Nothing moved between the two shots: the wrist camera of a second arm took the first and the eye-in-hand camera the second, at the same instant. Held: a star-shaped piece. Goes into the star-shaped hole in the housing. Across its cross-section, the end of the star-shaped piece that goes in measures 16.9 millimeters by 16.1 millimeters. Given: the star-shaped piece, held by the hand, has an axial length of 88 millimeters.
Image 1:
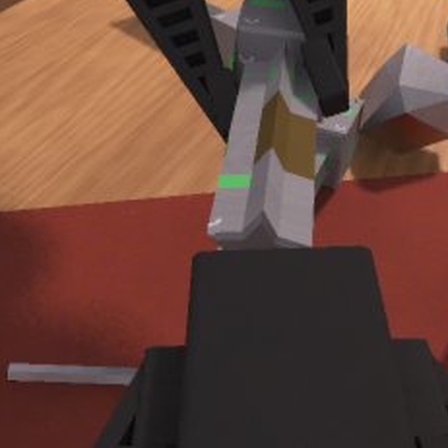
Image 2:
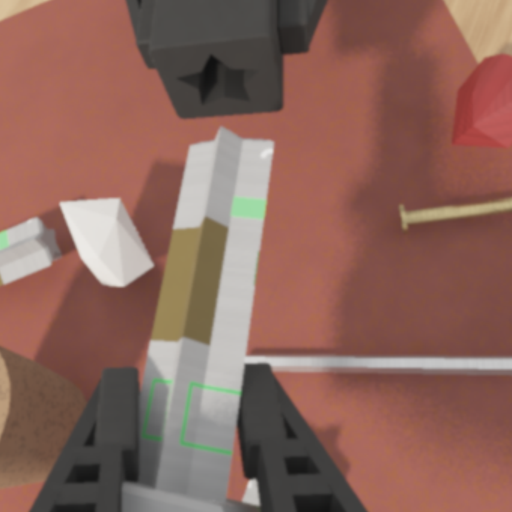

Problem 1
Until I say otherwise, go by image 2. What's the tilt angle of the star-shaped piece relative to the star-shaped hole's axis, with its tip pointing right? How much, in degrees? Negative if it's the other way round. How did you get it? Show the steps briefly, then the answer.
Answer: Tip at [235, 147]
50 mm back along its center line: [191, 415]
If it were straight, that would be at [224, 419]
The difference has a component of 33.4 px left
At about 6.31 px/mm, that's 33.4 / 6.31 = 5.3 mm
Its tail end leans asin(5.3 / 50) = 6° that way, so its tip points right
Answer: +6
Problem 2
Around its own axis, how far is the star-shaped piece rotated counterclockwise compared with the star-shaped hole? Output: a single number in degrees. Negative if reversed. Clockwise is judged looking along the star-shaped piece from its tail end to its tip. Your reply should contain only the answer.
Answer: +7
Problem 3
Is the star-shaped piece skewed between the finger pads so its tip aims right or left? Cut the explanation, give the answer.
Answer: right
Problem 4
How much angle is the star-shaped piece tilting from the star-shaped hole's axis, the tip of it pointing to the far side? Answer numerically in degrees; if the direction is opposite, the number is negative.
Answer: -1
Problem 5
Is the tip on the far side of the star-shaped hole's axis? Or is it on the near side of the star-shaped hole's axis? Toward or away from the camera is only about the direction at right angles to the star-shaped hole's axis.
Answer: far side
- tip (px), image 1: [257, 256]
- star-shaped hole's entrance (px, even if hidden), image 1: [282, 313]
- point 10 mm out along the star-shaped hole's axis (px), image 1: [279, 265]
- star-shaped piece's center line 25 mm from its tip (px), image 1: [268, 167]
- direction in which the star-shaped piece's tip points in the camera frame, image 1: [-0.10, 0.54, -0.83]
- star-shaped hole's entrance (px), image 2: [219, 82]
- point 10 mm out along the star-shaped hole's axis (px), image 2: [217, 123]
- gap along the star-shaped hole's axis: 14.5 mm
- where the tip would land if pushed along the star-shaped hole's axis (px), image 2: [237, 87]
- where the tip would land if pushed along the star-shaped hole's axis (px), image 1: [258, 324]
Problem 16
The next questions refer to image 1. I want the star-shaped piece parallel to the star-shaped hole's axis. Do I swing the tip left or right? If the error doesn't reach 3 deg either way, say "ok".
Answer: right
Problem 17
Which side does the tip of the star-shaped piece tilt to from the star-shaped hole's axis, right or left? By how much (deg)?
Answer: 6 deg left
